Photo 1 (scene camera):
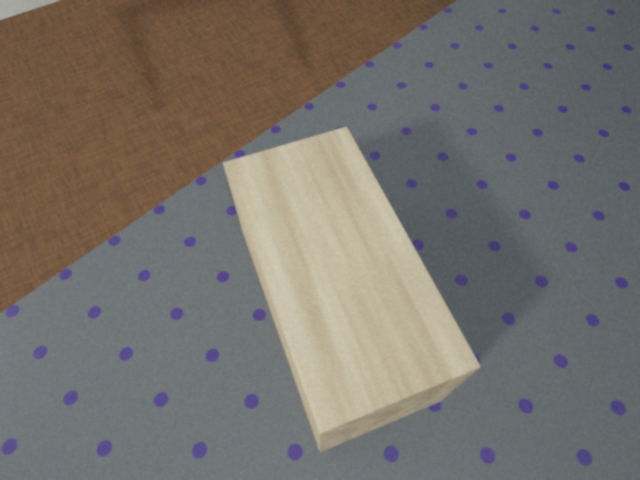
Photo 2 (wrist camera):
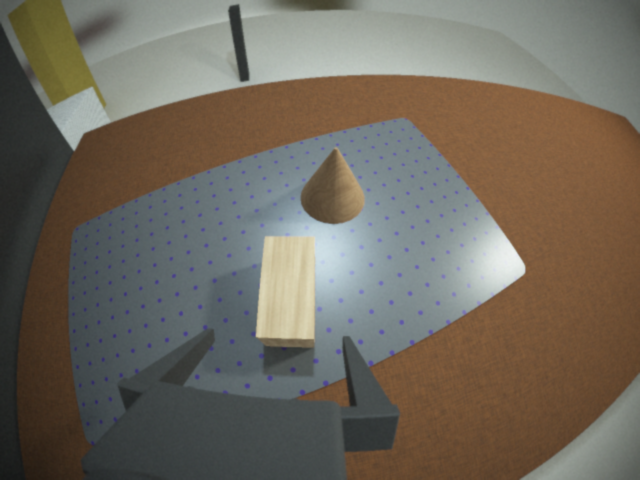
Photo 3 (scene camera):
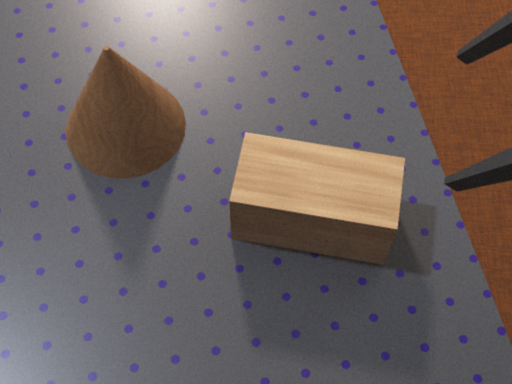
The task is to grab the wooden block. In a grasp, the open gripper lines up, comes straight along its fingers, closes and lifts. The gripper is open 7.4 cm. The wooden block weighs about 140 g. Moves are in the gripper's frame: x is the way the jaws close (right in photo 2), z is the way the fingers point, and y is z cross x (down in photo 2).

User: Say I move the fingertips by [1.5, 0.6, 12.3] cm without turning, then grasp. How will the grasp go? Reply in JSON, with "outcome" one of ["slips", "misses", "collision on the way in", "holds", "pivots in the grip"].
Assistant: {"outcome": "collision on the way in"}
